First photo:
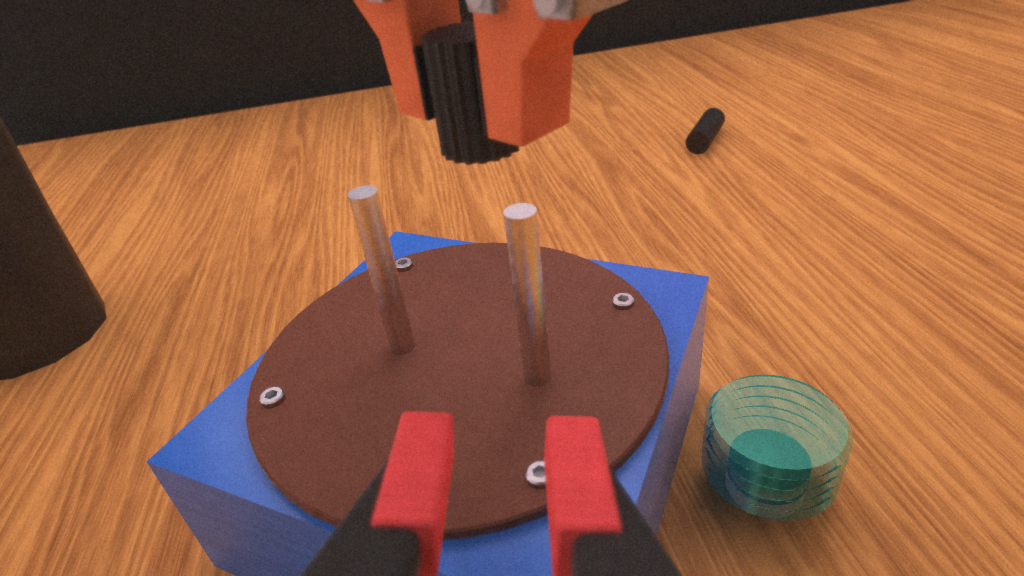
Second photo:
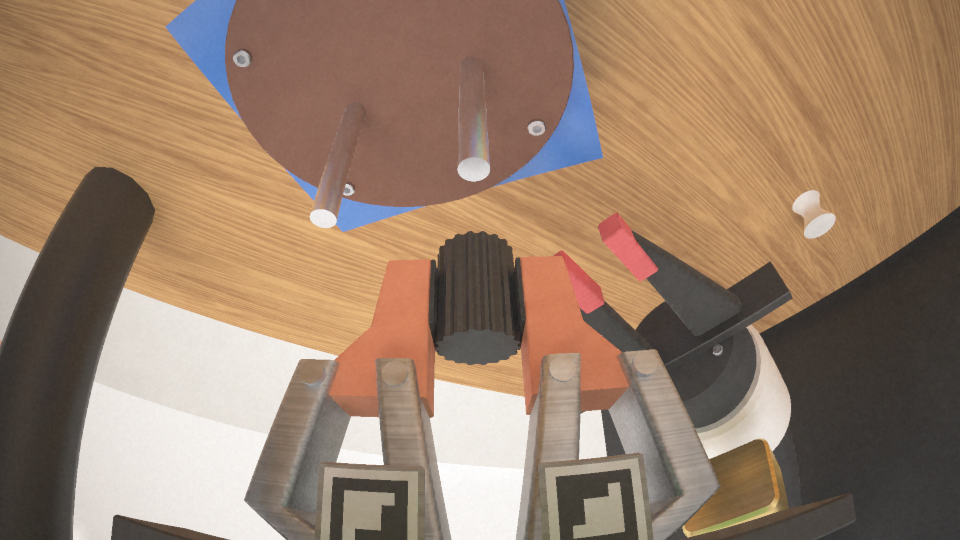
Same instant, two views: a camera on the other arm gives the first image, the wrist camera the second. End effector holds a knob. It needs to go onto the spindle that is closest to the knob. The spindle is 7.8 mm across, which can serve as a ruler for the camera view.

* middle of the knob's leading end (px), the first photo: [482, 147]
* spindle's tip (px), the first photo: [520, 210]
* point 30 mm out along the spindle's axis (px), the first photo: [506, 81]
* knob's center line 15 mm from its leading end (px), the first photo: [472, 74]
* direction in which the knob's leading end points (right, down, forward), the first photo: [0.10, 0.81, 0.57]
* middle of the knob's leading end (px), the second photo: [475, 255]
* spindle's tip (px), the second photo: [473, 169]
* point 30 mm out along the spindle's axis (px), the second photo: [476, 273]
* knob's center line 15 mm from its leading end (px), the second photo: [477, 313]
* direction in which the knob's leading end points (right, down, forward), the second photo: [-0.03, -0.82, 0.58]
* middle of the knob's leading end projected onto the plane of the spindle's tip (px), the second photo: [474, 195]
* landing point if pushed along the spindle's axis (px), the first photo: [492, 226]
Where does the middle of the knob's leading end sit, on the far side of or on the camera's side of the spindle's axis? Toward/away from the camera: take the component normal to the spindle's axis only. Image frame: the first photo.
camera's side
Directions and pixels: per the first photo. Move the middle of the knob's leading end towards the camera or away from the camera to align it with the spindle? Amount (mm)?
5.9 mm away
